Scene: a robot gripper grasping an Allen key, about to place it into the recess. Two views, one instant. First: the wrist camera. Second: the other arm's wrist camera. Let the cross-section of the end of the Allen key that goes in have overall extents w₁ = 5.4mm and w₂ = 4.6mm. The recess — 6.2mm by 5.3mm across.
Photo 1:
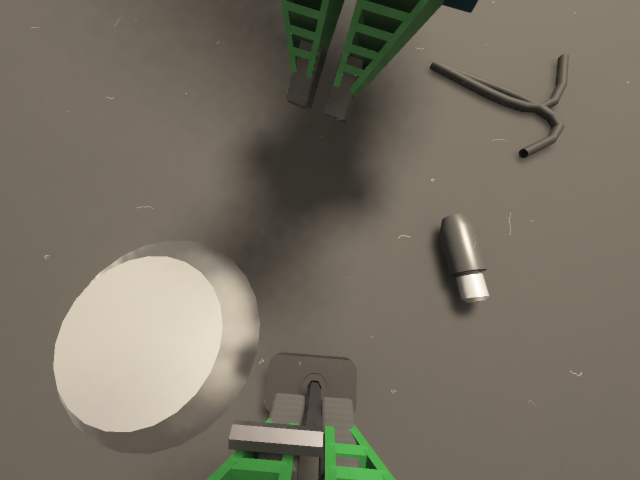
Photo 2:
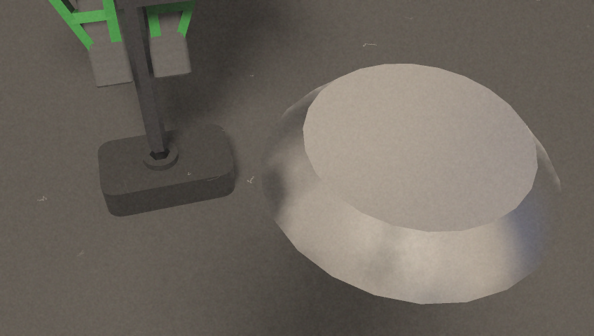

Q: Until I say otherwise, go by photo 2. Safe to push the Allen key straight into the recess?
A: Yes. It's lined up and straight, so guide it straight in.
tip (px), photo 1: [314, 388]
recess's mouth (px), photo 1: [314, 387]
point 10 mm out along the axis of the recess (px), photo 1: [313, 393]
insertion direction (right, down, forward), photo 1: [0.00, 0.32, 0.95]
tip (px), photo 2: [158, 147]
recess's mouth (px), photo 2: [159, 152]
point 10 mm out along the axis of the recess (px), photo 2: [154, 129]
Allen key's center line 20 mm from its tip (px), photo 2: [148, 96]
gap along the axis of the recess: 2.7 mm
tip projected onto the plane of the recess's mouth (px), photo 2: [159, 153]
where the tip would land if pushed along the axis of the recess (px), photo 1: [314, 387]
